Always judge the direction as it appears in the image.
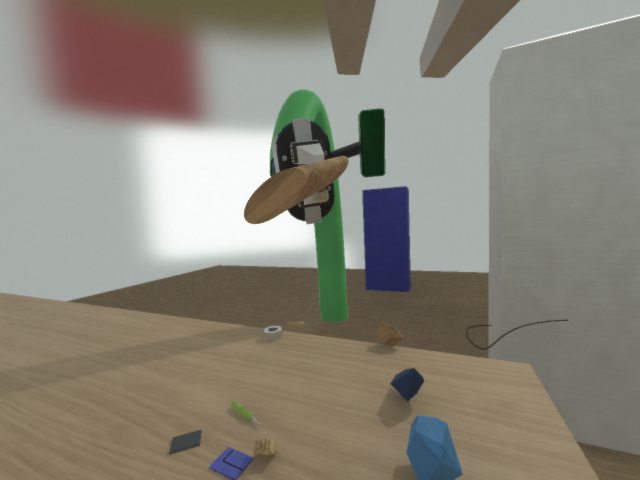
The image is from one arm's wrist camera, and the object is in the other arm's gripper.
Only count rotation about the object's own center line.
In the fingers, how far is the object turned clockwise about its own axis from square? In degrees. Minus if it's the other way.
-31
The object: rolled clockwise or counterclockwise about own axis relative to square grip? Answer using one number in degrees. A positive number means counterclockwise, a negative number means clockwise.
31
